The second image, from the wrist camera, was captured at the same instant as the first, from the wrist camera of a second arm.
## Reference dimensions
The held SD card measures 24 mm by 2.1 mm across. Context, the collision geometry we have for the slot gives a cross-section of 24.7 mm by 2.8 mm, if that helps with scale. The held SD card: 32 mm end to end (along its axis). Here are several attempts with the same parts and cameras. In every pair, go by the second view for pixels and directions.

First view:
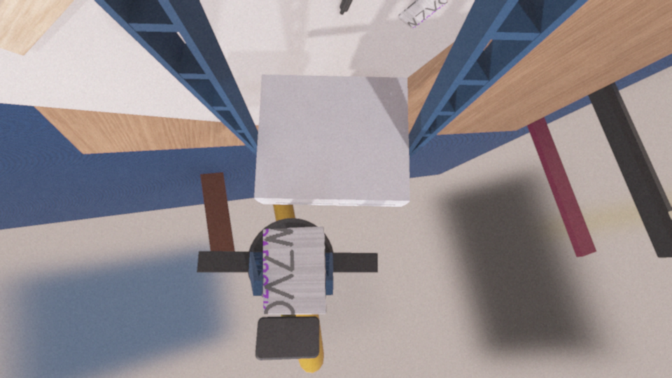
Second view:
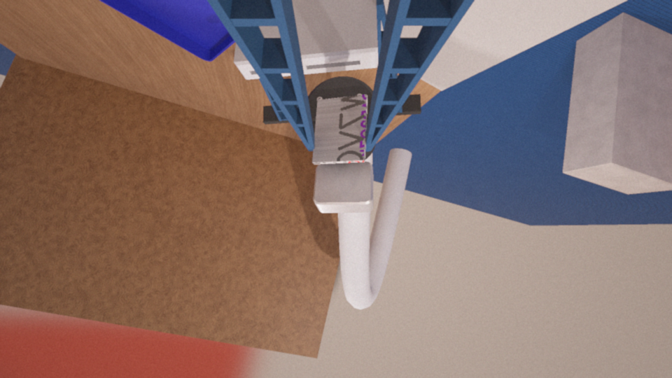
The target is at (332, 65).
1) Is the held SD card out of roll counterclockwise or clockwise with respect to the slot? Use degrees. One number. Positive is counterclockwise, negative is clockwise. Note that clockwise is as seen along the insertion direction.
+9
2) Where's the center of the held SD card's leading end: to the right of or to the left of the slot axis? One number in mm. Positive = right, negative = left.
+4.4
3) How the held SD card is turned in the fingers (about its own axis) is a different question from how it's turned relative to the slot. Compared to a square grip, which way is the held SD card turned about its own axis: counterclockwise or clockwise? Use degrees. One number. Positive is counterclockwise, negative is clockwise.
+17
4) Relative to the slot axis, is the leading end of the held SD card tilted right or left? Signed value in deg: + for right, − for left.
+3
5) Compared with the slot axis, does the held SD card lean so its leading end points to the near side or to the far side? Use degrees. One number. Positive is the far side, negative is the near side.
-1
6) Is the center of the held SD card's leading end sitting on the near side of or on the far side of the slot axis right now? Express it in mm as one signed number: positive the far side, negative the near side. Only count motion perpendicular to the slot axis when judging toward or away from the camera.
+9.3
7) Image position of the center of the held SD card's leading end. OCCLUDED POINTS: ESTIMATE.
(342, 98)
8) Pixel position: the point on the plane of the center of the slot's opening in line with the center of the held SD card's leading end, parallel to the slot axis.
(342, 78)
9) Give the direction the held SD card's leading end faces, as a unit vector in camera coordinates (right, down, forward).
[0.06, -0.97, 0.24]

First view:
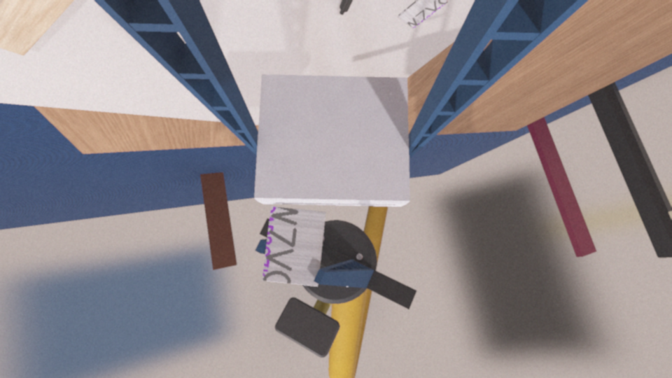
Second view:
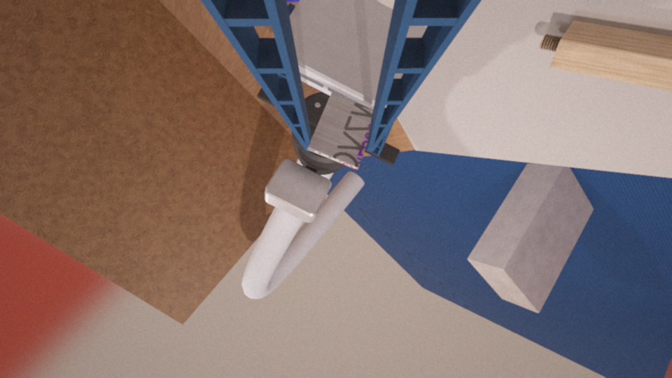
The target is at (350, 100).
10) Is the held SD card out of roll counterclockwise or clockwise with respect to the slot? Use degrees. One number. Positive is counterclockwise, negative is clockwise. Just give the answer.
+1
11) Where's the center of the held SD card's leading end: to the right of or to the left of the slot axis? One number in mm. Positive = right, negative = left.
+2.5
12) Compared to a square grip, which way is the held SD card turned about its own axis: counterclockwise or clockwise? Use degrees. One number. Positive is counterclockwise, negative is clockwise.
-12
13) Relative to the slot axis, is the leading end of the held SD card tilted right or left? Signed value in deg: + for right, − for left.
-5
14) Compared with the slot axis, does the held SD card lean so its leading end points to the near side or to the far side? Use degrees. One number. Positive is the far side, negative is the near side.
+4
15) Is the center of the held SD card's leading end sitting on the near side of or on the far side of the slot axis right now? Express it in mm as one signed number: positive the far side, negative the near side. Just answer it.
-3.3
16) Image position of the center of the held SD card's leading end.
(354, 102)
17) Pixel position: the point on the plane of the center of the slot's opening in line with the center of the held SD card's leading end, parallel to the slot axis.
(356, 99)
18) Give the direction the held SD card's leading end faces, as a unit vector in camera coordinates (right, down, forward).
[0.33, -0.88, 0.35]

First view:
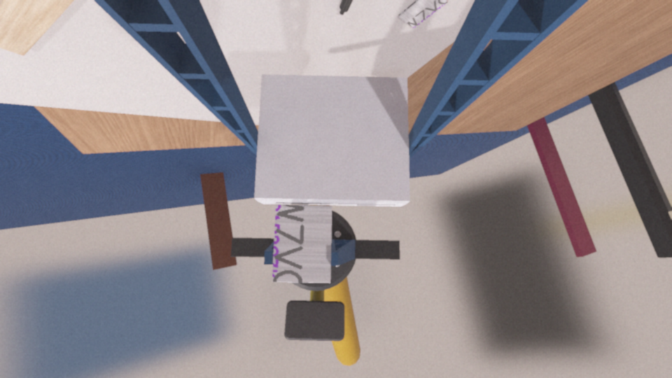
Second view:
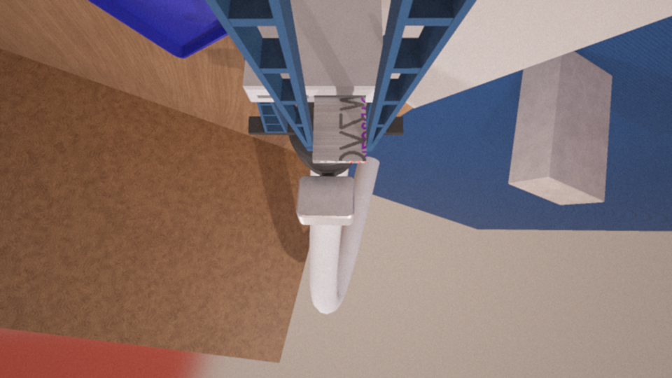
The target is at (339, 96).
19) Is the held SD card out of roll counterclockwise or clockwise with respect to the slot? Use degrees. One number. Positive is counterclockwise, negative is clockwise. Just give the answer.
0
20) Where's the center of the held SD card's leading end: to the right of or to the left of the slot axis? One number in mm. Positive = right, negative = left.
0.0
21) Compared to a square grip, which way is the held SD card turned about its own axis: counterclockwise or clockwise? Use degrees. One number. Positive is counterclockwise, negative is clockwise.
0
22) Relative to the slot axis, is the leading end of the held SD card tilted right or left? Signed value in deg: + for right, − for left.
0
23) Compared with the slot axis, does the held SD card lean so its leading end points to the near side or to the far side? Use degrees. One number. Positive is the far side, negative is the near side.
0
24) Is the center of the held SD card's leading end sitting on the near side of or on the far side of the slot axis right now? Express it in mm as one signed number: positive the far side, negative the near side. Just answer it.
0.0
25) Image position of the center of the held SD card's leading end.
(339, 98)
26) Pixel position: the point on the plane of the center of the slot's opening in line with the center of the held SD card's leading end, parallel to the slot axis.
(339, 96)
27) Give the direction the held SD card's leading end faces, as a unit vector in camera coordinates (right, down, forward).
[0.01, -0.97, 0.26]

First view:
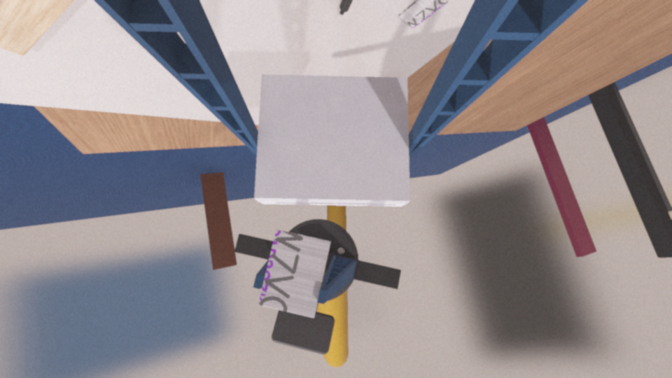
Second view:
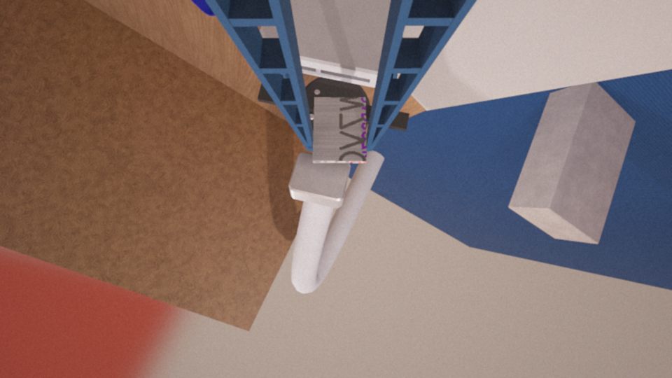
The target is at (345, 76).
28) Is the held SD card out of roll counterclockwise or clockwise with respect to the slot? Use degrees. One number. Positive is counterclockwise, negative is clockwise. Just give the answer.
+2
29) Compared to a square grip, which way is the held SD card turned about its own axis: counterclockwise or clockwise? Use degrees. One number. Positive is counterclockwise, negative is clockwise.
-1
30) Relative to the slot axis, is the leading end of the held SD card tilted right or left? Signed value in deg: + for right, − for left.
-11
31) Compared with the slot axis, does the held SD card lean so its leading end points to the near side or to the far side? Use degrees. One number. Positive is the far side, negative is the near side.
+3
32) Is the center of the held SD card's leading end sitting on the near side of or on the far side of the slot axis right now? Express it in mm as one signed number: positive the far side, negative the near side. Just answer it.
-2.2
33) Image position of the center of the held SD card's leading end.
(339, 98)
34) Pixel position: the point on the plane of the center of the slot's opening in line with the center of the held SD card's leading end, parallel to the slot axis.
(345, 73)
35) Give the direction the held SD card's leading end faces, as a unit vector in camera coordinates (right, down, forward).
[0.01, -0.97, 0.26]

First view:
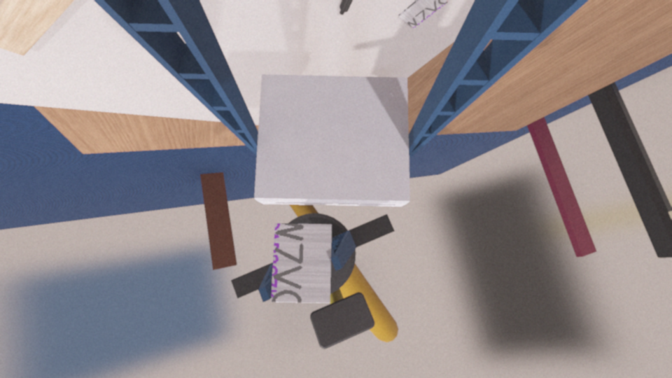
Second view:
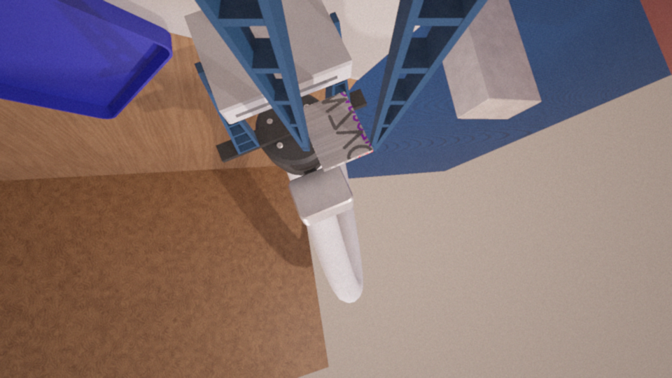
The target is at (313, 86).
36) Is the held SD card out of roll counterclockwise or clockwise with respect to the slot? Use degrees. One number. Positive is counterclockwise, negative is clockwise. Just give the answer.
0
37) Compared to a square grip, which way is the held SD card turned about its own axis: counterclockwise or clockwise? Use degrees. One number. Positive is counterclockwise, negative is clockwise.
0
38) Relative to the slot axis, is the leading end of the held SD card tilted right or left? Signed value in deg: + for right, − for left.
0
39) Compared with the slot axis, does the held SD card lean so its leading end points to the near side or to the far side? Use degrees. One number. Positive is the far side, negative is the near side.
0
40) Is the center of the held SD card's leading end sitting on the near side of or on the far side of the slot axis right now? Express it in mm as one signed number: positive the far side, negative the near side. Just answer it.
+0.1
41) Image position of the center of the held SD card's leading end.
(321, 101)
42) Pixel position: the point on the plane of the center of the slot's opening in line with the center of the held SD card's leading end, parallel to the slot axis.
(313, 86)
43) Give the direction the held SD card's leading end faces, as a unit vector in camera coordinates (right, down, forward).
[-0.40, -0.89, 0.22]

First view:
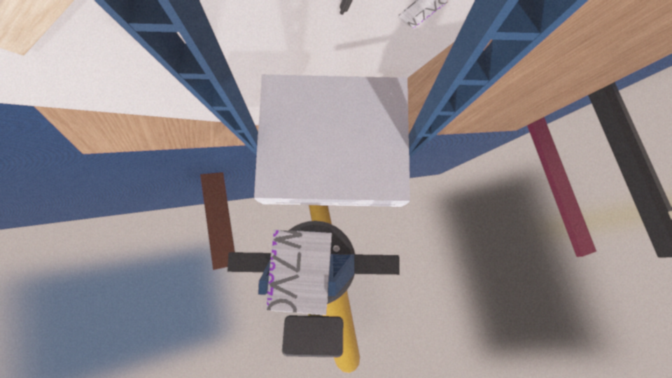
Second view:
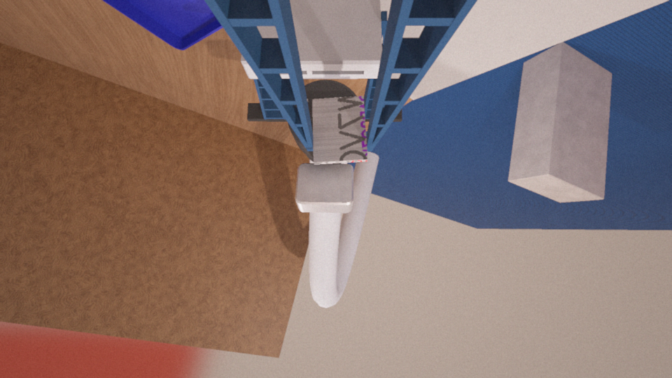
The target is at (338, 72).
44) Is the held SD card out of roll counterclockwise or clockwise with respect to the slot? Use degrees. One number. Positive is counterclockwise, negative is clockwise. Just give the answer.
+3
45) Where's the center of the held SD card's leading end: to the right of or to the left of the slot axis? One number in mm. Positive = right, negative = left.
0.0
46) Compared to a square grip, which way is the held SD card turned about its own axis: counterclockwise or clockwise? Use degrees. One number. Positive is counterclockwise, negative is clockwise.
+3
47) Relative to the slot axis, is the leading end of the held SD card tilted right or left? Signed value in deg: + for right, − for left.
-3
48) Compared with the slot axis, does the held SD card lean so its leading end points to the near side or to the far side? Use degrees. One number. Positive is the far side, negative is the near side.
0
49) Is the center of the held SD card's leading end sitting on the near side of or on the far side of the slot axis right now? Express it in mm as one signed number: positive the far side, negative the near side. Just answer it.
+2.8
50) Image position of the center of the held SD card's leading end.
(337, 98)
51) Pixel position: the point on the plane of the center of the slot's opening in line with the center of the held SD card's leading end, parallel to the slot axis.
(338, 76)
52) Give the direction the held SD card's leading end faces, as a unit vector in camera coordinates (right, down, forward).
[-0.04, -0.97, 0.26]
